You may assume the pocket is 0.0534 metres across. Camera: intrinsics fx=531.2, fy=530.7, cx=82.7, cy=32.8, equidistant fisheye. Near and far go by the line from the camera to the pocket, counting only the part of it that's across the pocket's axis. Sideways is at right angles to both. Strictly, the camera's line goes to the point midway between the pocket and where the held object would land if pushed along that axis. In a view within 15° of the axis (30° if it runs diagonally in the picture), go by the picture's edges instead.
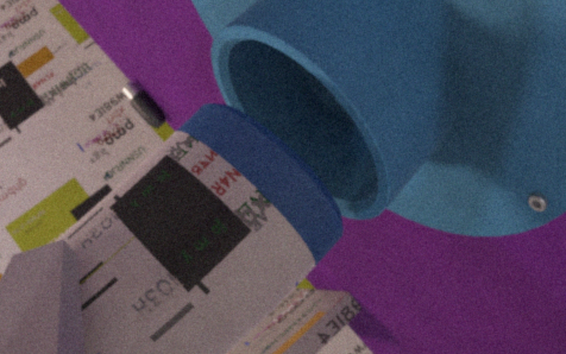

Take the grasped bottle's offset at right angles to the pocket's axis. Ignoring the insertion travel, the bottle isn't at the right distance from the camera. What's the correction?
Move it farther from the camera.
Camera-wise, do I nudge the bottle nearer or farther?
farther
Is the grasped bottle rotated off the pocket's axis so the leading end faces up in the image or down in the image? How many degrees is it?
up, 4°
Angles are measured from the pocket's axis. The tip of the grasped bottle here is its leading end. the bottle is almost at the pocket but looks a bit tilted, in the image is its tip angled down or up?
its tip is angled up.
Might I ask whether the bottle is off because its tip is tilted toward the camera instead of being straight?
Yes
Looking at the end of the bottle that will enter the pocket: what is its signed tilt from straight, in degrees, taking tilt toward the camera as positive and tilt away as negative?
5°
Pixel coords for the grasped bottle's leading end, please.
(274, 168)
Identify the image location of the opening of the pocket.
(292, 129)
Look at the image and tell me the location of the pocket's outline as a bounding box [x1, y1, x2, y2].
[223, 44, 371, 206]
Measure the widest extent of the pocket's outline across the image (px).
203 px
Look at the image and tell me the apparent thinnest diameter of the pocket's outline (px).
83 px
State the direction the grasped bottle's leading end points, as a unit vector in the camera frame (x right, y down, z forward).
[0.74, -0.65, 0.16]
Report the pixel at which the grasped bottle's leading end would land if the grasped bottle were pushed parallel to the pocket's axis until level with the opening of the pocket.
(309, 136)
